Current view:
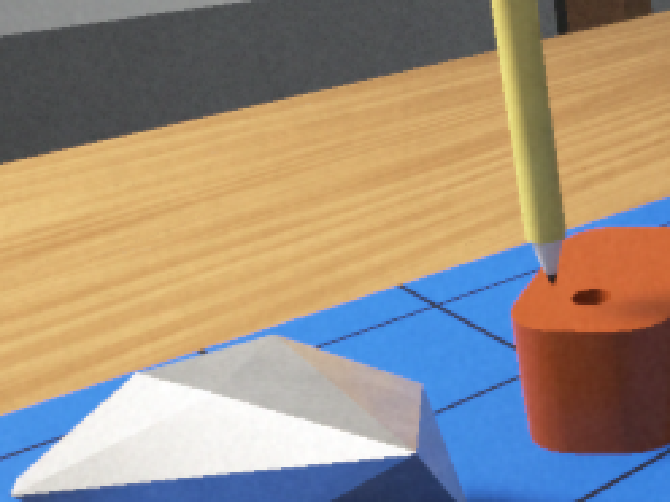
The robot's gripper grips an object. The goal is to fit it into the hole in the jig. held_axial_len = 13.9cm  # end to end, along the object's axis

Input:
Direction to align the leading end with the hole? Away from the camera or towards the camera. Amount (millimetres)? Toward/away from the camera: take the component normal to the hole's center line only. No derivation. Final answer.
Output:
Away, 6.2 mm
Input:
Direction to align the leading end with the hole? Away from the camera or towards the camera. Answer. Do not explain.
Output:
Away
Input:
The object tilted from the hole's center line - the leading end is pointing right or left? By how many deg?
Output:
0°
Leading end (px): [552, 284]
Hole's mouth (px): [591, 297]
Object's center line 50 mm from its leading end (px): [516, 19]
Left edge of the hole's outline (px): [571, 299]
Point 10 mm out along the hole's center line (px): [585, 251]
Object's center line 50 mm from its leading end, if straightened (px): [516, 19]
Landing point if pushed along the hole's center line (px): [556, 314]
